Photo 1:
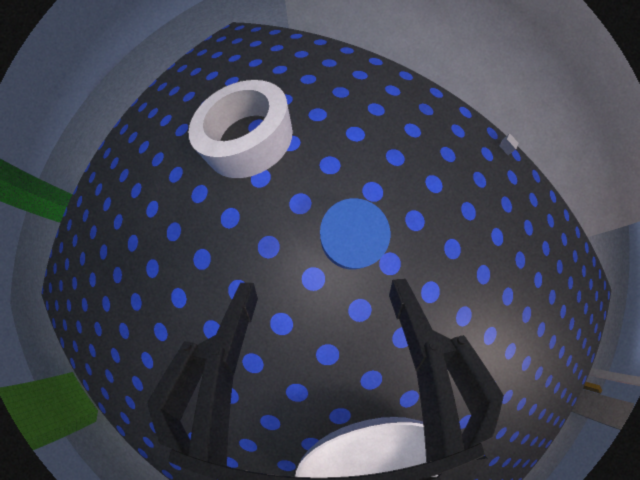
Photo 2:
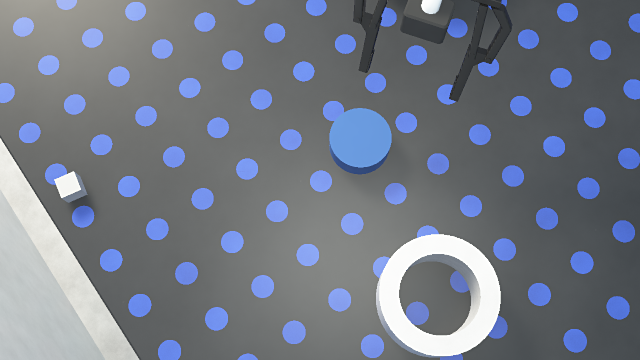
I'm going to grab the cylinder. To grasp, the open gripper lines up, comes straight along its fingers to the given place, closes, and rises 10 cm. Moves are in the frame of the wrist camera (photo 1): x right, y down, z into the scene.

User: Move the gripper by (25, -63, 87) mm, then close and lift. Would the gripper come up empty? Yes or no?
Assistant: No

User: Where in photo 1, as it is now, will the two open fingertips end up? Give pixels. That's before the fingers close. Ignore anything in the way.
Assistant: (306, 206) and (386, 205)

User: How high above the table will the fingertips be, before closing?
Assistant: 12 mm
